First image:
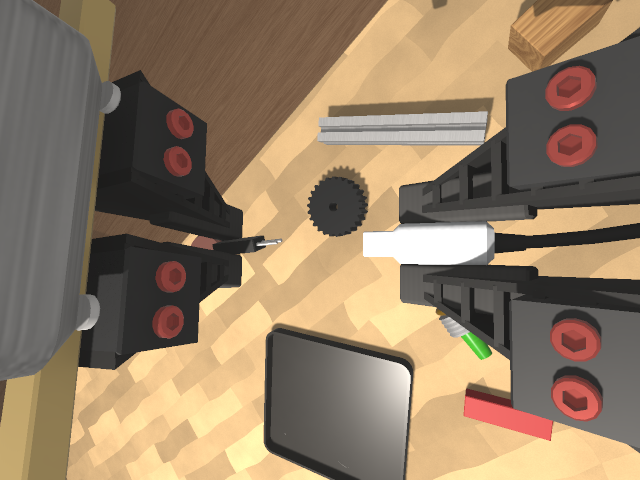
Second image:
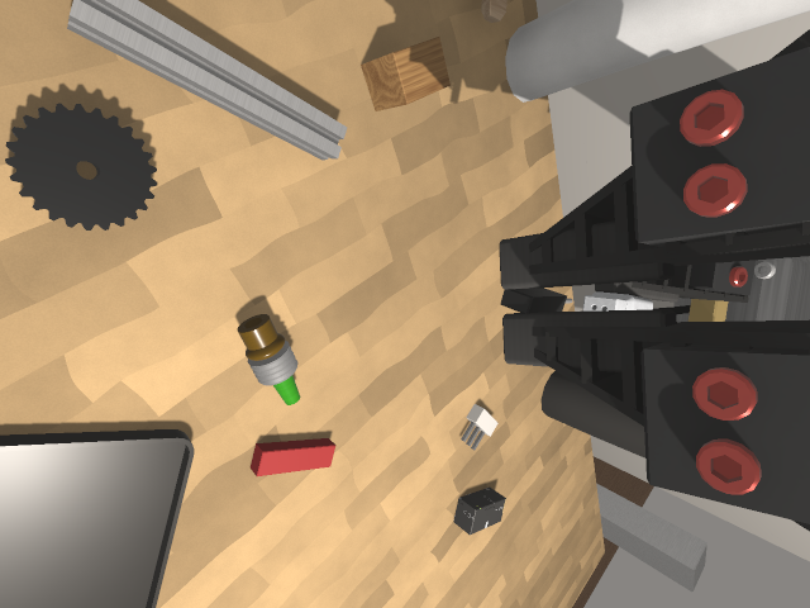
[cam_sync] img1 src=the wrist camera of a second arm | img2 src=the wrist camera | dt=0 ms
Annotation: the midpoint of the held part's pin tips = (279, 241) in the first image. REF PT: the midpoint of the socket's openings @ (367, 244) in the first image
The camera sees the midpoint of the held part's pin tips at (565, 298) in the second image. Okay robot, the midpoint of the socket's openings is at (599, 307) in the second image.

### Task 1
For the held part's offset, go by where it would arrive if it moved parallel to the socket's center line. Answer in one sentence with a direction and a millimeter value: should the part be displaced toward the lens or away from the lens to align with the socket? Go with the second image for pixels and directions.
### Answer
It should be displaced 1 mm away from the lens.

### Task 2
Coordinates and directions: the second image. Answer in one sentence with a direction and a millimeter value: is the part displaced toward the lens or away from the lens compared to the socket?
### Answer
It is displaced 1 mm toward the lens.

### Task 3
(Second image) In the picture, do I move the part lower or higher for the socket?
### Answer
Move it lower in the picture.

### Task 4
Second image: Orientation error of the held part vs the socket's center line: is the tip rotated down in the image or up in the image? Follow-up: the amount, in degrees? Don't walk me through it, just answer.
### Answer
Up, 5°

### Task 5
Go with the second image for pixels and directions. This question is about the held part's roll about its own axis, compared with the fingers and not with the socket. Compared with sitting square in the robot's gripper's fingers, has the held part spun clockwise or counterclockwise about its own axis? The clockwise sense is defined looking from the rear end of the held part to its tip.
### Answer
Clockwise

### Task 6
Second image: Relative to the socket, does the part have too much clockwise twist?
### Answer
Yes.

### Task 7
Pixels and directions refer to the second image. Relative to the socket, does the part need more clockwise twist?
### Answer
No.
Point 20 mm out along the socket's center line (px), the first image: (294, 244)
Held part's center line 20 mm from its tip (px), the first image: (220, 247)
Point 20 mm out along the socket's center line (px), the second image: (566, 303)
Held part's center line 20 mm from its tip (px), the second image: (516, 300)
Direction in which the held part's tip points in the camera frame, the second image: [0.71, -0.03, 0.70]
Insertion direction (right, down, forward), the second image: [0.70, 0.06, 0.71]
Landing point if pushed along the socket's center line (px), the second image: (605, 304)
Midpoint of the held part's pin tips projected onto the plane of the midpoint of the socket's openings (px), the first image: (365, 240)

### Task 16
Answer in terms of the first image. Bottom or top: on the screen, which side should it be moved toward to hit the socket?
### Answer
bottom

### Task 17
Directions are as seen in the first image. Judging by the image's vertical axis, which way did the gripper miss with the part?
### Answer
Up
